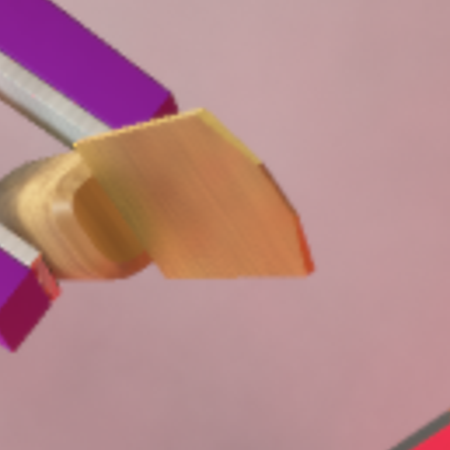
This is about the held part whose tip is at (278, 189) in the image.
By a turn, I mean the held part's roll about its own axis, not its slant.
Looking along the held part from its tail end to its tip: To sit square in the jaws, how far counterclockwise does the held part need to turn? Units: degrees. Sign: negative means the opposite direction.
-15
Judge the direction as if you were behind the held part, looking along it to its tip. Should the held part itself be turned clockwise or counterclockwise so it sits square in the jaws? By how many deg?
15° clockwise
